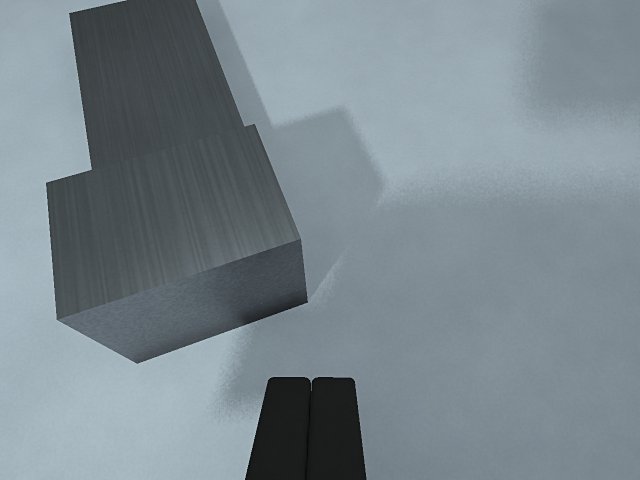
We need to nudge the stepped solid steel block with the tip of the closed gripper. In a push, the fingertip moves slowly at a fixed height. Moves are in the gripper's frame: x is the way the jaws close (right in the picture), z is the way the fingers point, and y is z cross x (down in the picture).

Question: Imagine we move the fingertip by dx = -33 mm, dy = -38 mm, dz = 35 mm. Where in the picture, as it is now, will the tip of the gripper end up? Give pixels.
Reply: (206, 219)

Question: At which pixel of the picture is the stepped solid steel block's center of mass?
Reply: (174, 163)

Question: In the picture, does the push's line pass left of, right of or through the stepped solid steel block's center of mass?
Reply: Through it

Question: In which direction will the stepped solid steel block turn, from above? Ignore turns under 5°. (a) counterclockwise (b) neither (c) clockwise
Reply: b
